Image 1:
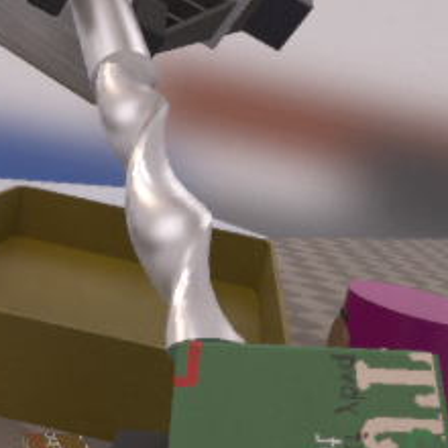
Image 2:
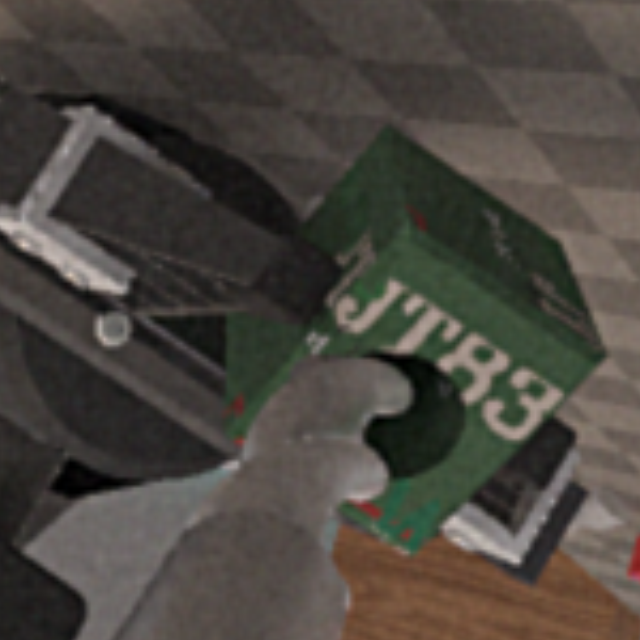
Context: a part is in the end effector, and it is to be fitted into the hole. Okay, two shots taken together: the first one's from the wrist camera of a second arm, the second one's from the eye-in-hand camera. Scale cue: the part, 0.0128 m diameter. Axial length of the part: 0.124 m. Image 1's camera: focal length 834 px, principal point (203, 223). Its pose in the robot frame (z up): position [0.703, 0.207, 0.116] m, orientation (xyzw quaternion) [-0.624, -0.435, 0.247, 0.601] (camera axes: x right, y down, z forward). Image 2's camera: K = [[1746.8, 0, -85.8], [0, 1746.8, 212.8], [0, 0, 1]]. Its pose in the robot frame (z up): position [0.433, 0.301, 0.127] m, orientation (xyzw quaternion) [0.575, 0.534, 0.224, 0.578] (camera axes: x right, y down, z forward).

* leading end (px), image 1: (211, 353)
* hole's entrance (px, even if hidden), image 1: (289, 406)
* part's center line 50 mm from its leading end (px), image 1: (142, 137)
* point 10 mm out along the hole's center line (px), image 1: (287, 335)
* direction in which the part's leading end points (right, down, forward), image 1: [0.23, 0.63, -0.74]
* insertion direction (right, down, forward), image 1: [-0.05, 0.74, -0.67]
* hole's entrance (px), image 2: (389, 416)
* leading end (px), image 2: (351, 384)
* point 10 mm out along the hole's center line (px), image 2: (396, 461)
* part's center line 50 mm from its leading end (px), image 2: (288, 518)
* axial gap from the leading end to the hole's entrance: 9.7 mm
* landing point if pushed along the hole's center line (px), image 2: (346, 342)
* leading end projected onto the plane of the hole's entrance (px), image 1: (208, 421)
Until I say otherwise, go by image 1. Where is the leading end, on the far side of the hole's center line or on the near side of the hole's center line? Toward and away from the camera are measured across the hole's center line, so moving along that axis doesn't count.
far side
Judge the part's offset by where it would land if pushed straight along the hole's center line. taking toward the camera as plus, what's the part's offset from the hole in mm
-4.2 mm
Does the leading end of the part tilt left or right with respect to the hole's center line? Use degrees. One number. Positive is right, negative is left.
+17
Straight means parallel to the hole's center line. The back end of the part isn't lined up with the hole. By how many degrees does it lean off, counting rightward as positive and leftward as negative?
-17°
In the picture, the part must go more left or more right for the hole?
More right
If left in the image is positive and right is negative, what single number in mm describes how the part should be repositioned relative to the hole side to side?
-9.6 mm
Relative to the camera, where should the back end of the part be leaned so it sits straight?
Toward the camera
